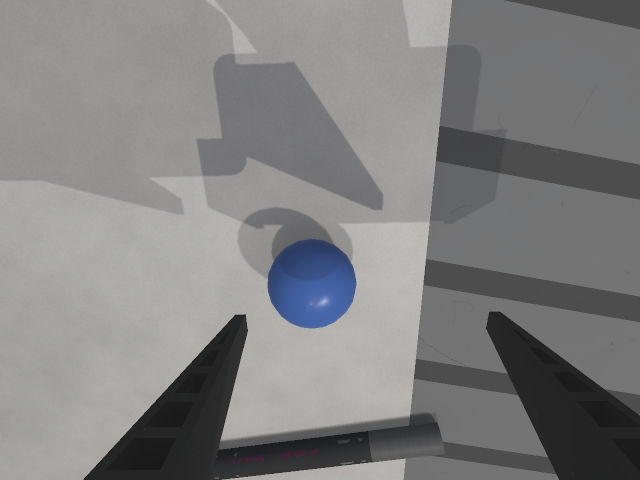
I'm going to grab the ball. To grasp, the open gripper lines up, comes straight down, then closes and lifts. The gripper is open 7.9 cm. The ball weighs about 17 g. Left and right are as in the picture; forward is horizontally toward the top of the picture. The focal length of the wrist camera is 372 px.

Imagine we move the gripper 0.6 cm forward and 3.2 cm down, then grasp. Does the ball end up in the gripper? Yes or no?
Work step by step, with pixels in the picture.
Open fingertips: (262, 262) and (460, 258)
Their height above the table: 2.3 cm
Way in: clear.
The fingers overlap it by 1.2 cm from their tips.
They only catch its edge, so the first finger pushes it aside.
Answer: No
